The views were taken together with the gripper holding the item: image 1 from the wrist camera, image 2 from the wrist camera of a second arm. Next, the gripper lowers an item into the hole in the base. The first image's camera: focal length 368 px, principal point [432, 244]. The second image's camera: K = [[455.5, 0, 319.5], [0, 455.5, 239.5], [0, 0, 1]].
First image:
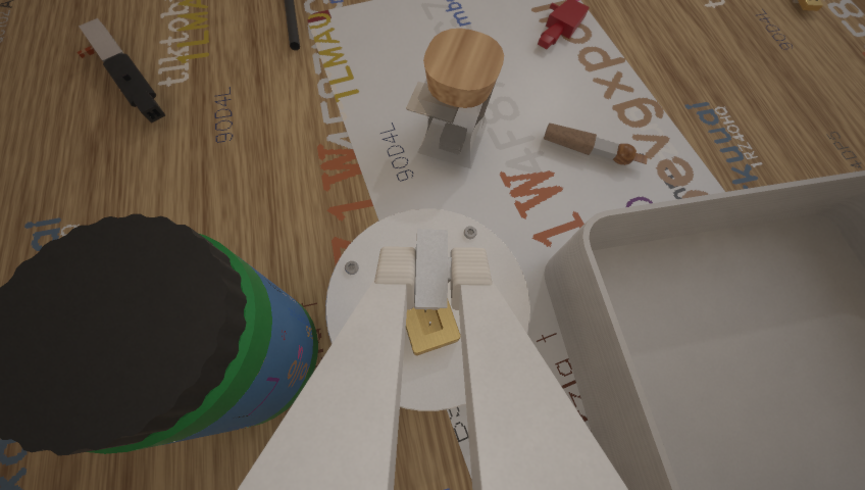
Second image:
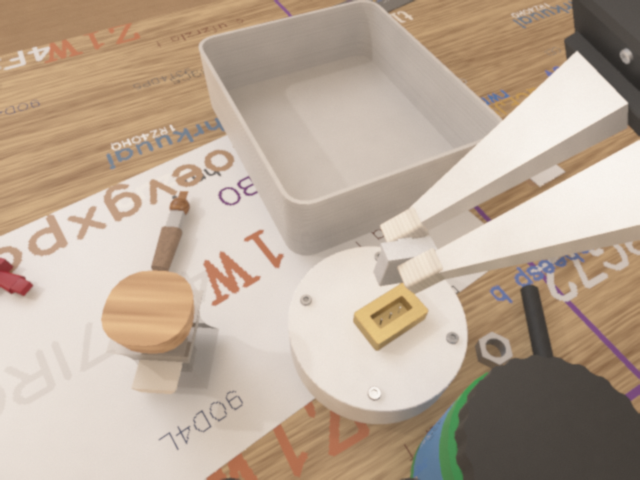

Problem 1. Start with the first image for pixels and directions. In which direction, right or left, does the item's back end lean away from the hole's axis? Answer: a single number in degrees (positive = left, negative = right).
-3
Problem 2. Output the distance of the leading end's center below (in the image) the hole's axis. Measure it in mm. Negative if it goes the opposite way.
-2
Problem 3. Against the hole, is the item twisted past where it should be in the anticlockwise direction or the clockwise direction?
clockwise
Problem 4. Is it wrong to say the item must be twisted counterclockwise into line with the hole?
No
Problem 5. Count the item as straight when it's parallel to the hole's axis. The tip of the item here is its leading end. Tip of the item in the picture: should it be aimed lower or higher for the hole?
lower
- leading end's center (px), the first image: [427, 277]
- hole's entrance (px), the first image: [425, 308]
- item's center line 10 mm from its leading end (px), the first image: [429, 272]
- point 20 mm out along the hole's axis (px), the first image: [426, 296]
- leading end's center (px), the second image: [397, 275]
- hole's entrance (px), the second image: [391, 311]
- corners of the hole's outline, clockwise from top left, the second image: [369, 315], [402, 295], [413, 307], [380, 329]
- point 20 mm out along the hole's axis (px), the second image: [397, 292]
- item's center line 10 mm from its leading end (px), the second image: [404, 261]
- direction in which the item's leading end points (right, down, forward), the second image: [-0.13, 0.64, 0.76]
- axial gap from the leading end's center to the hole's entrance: 37 mm
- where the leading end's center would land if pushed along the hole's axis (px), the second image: [387, 313]
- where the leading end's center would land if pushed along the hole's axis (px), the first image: [425, 302]
